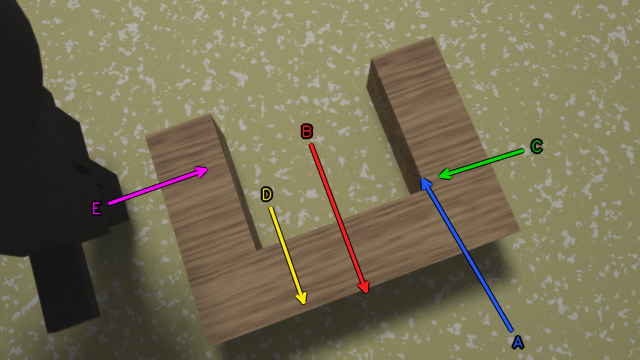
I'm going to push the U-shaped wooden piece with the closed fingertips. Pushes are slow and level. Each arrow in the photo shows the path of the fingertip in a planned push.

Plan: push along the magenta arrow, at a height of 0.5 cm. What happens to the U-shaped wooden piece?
It slides, and turns clockwise by about 5° (seen from above).
